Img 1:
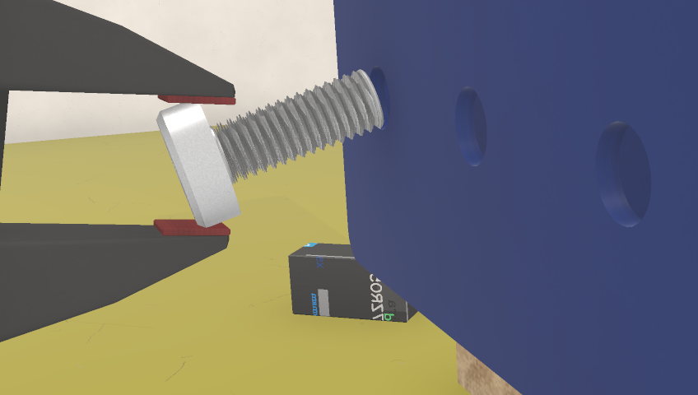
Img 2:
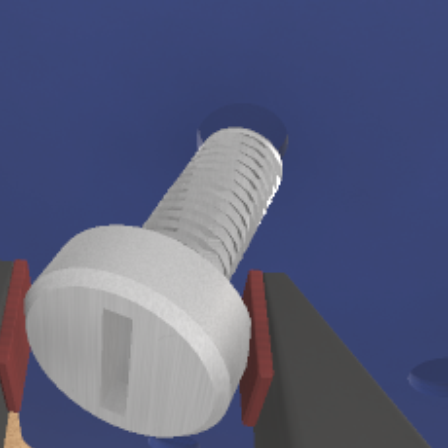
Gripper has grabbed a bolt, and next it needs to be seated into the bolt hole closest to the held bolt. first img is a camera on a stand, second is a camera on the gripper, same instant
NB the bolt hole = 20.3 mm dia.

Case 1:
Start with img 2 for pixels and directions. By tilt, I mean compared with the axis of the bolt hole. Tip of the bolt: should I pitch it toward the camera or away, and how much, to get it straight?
Toward, 5°
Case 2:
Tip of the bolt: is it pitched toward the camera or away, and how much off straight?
Away, 5°
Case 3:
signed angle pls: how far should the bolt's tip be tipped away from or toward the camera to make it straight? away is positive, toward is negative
-5°
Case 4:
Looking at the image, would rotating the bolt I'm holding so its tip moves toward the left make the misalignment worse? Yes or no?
No
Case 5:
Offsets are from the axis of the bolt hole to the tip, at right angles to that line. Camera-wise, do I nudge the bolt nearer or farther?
nearer
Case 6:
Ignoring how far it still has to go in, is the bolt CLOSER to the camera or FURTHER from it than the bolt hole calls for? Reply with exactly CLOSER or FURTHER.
FURTHER
